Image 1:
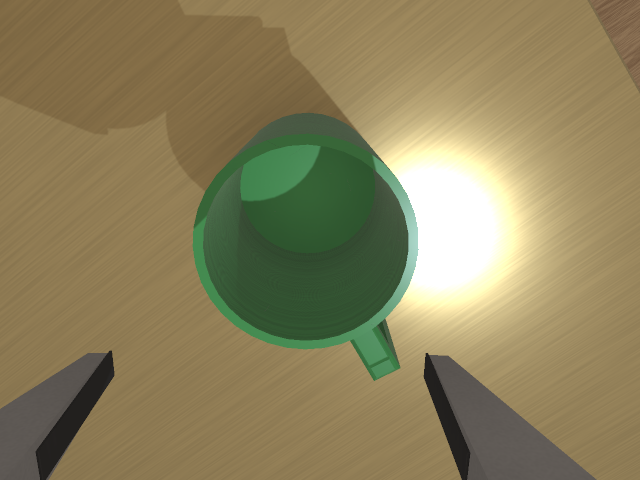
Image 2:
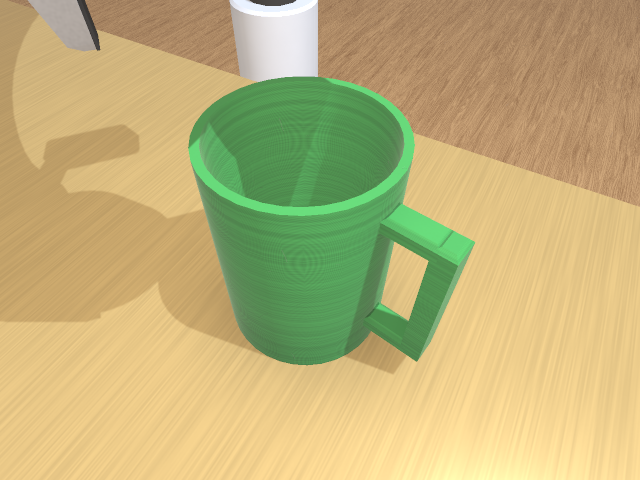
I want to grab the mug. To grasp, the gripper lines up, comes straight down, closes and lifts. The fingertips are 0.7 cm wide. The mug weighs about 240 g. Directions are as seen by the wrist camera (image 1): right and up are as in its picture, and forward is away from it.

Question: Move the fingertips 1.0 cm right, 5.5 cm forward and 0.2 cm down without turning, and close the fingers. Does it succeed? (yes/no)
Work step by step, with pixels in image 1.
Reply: Open fingertips: (199, 333) and (422, 335)
Their height above the table: 9.9 cm
Way in: clear.
The fingers overlap it by 0.4 cm from their tips.
They meet a corner or a slope.
That's too steep for friction to hold.
Answer: no
